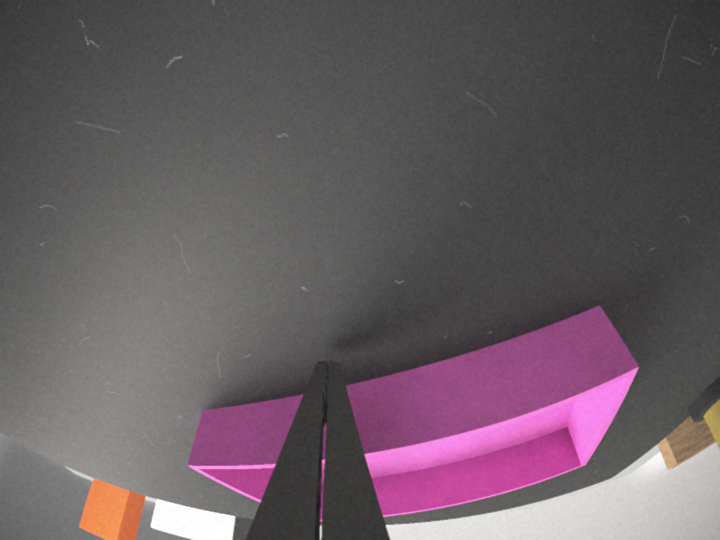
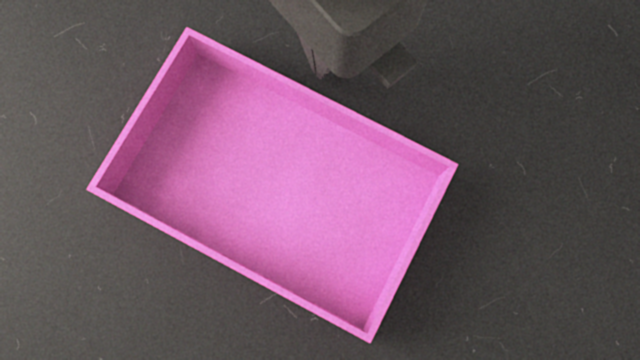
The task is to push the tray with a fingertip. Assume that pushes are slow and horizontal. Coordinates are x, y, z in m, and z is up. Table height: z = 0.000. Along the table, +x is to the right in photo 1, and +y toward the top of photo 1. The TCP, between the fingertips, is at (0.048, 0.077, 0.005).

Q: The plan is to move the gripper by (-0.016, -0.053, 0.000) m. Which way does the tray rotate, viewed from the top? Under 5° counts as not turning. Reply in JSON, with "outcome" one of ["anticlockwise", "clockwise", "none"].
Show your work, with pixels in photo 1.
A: The push goes from (328, 364) to (304, 425).
In photo 1, it goes mostly down.
The center of mass is at (416, 449). Projected to the push's height, it's at (415, 441).
The push's line passes left of the center of mass.
Pushing down, left of the center of mass, turns it counterclockwise.
Answer: {"outcome": "anticlockwise"}
